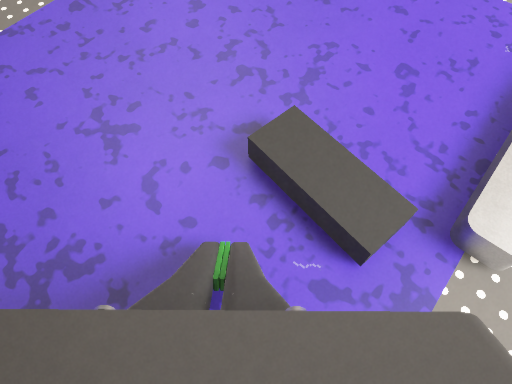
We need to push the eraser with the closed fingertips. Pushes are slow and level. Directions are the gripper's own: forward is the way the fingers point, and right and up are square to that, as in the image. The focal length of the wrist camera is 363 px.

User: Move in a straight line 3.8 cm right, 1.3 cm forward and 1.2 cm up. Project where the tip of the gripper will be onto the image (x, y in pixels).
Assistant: (338, 199)

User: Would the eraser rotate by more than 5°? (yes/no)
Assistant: yes

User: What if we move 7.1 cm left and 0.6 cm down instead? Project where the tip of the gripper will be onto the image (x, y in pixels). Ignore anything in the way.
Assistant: (8, 261)

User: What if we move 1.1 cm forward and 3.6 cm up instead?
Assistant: (225, 128)
